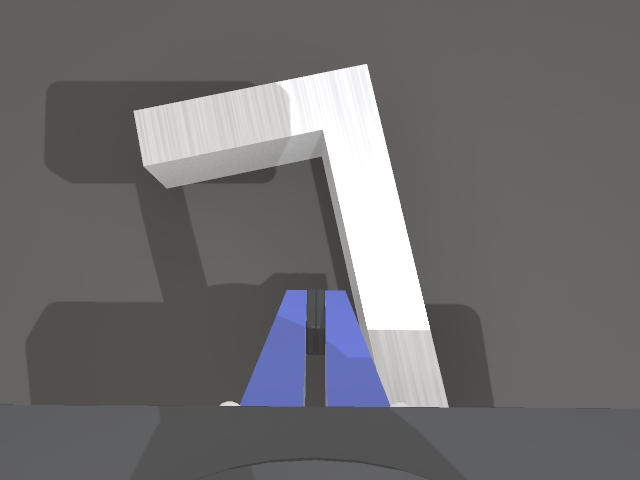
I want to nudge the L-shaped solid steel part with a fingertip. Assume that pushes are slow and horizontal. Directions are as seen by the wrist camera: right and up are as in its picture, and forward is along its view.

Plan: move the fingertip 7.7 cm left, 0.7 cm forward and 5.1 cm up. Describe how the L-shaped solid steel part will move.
It slides along with almost no turn.
